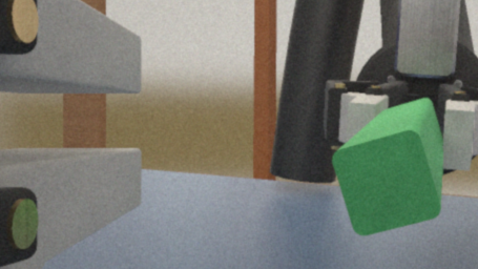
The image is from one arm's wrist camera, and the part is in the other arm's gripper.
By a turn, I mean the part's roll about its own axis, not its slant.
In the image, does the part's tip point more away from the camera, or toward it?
toward
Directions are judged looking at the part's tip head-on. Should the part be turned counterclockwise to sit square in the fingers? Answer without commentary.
no
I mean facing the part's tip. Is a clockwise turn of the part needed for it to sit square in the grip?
yes
